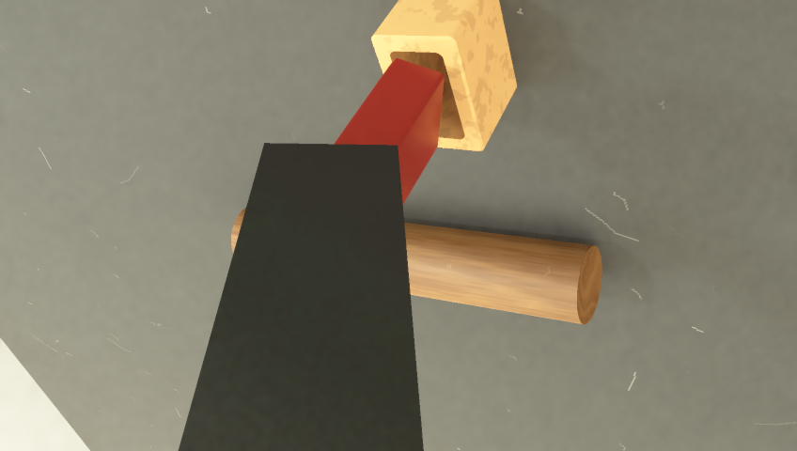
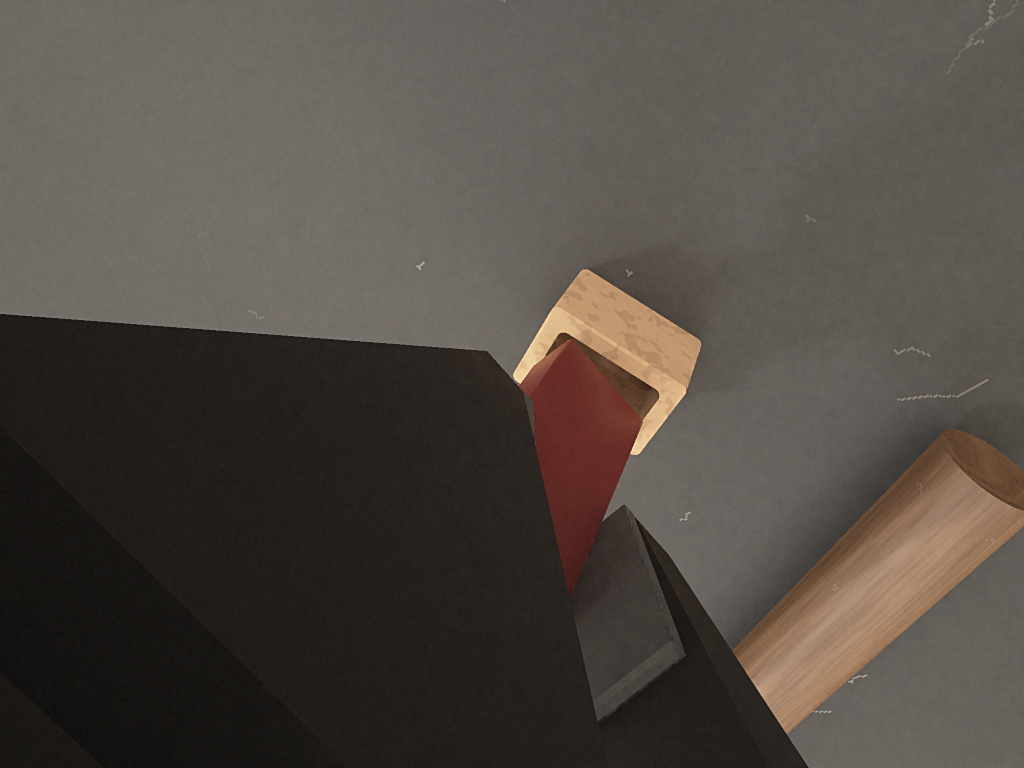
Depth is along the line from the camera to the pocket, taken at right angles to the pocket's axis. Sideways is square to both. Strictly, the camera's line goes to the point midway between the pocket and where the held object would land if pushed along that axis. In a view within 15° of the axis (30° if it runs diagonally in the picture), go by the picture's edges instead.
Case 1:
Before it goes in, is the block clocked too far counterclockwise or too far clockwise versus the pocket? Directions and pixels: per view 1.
clockwise
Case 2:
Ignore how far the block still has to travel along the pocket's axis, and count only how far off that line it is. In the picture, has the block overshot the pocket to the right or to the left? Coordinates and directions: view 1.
It has overshot to the left.
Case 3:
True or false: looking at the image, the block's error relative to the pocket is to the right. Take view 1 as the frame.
False
